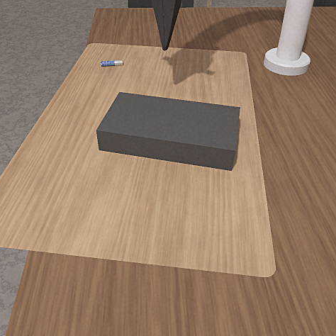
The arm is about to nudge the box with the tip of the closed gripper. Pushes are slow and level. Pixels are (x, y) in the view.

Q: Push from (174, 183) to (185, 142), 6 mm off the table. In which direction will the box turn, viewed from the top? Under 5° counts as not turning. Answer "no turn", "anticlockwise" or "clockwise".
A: anticlockwise
